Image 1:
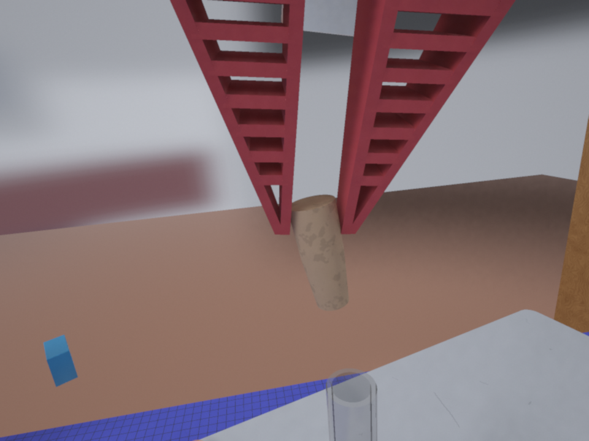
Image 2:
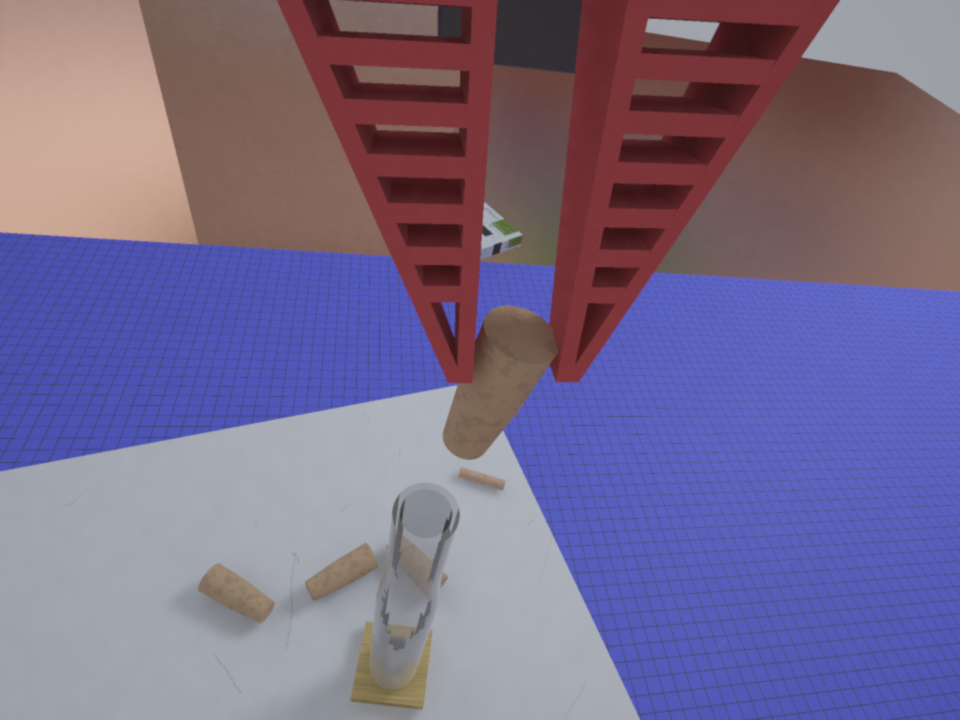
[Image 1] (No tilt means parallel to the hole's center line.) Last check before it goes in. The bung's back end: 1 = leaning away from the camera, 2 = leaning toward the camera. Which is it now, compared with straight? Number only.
2
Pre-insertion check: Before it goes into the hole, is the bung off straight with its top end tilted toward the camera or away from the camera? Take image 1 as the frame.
Its top end is tilted 2° toward the camera.
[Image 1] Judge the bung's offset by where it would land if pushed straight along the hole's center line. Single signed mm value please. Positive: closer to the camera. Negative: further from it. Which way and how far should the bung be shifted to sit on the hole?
-1.2
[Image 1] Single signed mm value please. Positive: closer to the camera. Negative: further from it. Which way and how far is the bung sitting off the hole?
1.2
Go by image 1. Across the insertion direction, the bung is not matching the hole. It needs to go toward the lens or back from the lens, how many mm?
Back from the lens, 1.2 mm.
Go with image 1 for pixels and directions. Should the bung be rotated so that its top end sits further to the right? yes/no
yes
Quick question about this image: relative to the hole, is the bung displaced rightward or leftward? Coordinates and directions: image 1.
It's displaced leftward.
